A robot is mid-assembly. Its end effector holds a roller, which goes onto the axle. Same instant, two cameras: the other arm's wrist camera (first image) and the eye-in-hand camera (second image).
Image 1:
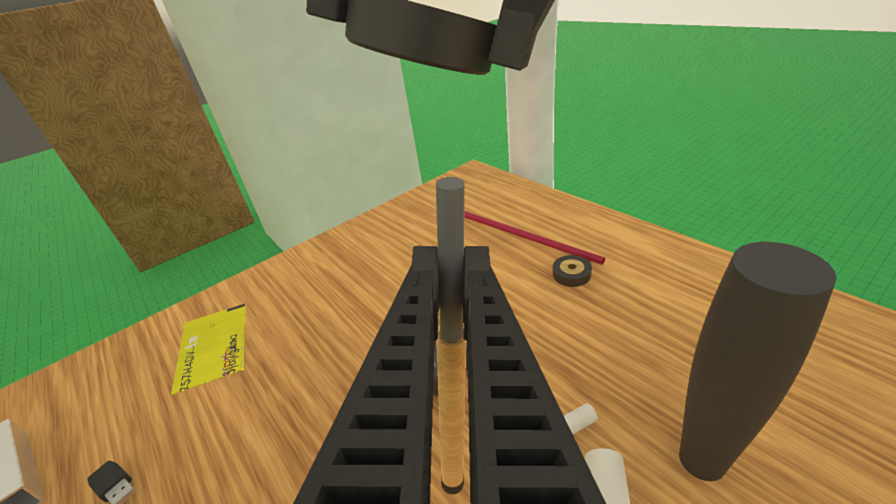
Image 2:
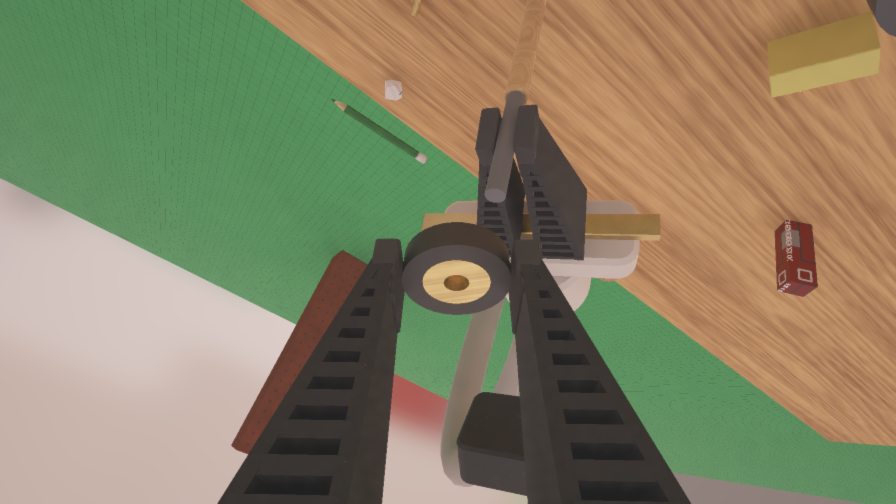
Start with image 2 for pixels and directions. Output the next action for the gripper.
Tilt the roller's tail end 10.4° left and 11.3° away from the camera, pivoting on its leading end. Move the roller 7.8 mm right and 1.0 mm away from the camera. Then slide it straight on.
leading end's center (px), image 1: (418, 57)
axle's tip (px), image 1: (450, 183)
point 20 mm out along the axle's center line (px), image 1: (449, 104)
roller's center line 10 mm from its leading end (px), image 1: (427, 7)
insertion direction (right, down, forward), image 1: [0.01, 0.82, 0.57]
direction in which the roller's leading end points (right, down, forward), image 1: [-0.23, 0.86, 0.45]
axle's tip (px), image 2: (495, 195)
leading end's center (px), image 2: (456, 258)
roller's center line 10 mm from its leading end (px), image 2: (456, 283)
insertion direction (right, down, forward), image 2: [0.22, -0.82, 0.53]
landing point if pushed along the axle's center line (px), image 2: (474, 189)
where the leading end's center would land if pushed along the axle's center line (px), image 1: (424, 177)
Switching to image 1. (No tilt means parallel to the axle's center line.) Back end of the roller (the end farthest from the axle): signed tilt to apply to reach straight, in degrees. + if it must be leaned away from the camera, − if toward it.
-6.6°
